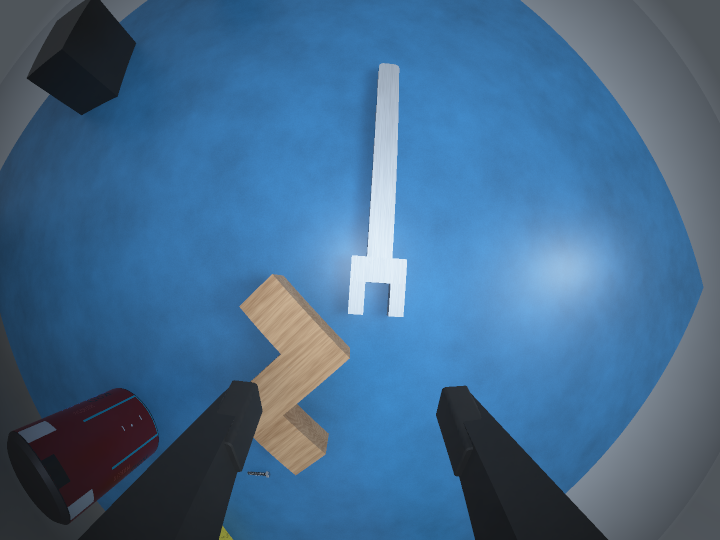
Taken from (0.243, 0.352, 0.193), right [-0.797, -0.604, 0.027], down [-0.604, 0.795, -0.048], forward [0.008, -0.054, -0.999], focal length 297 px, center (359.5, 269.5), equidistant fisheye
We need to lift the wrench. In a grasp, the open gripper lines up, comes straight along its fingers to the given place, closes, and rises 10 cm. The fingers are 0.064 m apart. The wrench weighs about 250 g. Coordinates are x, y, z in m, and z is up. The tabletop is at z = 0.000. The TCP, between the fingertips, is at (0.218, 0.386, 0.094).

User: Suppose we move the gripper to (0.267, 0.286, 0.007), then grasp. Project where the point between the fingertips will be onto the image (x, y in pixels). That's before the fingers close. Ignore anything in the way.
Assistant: (383, 181)

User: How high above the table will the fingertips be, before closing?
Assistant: 0.007 m

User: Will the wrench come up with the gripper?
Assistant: Yes

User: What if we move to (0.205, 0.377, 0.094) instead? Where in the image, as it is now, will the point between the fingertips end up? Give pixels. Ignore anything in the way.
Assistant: (395, 405)

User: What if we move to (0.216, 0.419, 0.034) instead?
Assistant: (318, 407)

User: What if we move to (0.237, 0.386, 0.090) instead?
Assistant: (307, 370)

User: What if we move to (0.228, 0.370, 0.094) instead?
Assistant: (354, 353)

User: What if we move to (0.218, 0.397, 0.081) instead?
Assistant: (333, 409)

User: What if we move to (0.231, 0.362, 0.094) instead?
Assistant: (361, 329)

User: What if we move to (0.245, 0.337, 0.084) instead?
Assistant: (372, 249)
